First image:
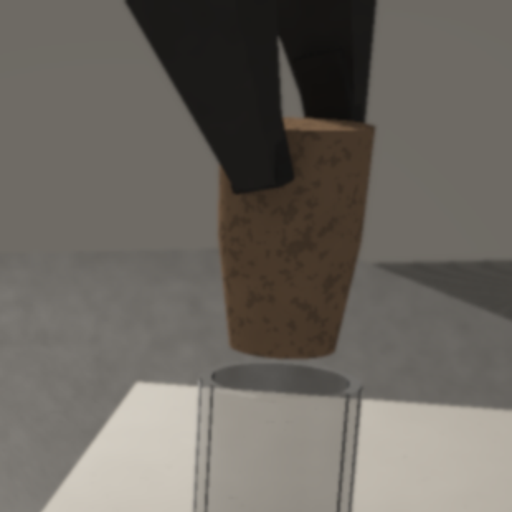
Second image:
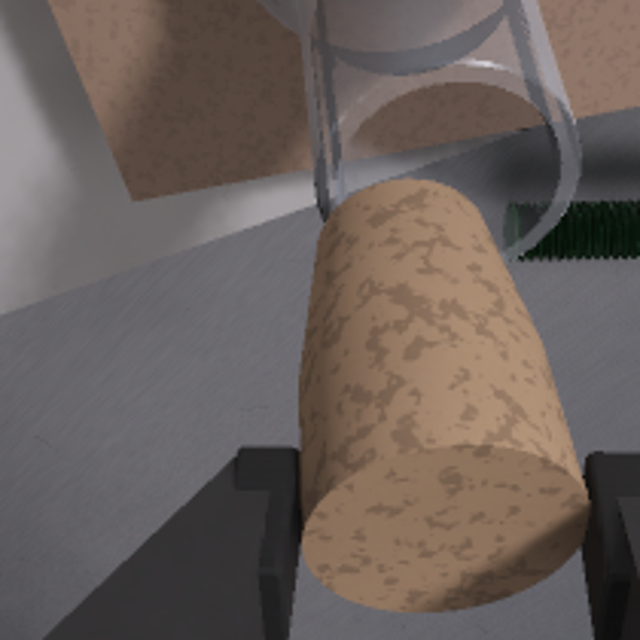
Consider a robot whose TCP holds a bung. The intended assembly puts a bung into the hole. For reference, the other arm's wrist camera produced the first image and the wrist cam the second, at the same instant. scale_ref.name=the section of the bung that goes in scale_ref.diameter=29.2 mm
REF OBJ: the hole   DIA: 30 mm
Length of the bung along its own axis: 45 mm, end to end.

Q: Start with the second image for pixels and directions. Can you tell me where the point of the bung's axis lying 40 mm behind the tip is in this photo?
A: (440, 496)
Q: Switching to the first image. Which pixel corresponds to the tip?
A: (282, 346)
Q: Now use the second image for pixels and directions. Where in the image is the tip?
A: (402, 249)
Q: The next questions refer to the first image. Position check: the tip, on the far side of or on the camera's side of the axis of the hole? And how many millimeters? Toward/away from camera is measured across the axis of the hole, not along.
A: camera's side, 7.7 mm
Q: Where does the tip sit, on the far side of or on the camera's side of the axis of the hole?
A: camera's side
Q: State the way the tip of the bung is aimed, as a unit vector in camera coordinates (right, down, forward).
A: [-0.03, 0.94, 0.33]
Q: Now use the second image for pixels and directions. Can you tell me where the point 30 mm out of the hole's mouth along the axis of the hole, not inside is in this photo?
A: (481, 346)
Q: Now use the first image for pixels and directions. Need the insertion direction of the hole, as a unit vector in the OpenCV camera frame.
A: [-0.03, 0.94, 0.33]
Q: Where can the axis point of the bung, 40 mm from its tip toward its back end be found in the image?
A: (295, 151)
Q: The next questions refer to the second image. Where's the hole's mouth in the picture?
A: (448, 182)
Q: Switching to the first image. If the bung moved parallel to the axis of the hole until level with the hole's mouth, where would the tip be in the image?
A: (279, 388)
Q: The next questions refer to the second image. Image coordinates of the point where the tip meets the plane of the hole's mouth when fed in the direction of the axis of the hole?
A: (395, 203)
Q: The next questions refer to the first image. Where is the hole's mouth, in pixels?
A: (280, 379)
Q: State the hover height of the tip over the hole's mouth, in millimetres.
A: 9.0 mm
